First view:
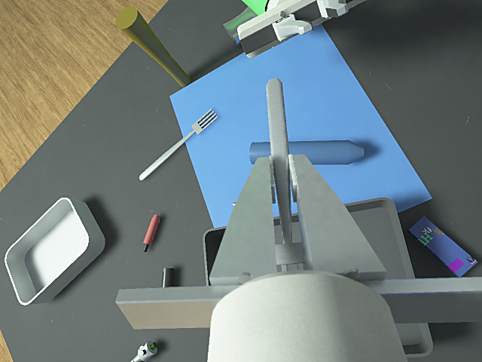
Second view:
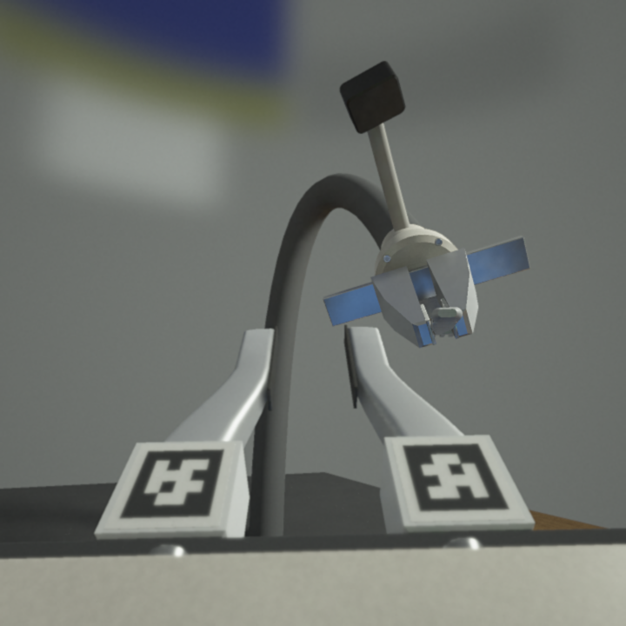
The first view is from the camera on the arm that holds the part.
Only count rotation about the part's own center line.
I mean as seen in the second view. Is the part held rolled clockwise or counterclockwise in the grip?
Clockwise

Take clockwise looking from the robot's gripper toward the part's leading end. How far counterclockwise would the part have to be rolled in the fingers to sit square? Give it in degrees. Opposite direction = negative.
-14

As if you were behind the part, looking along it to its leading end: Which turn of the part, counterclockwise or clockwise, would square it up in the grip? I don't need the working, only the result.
Clockwise

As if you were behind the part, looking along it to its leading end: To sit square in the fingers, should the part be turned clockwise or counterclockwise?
Clockwise

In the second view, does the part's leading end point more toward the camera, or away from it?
Toward
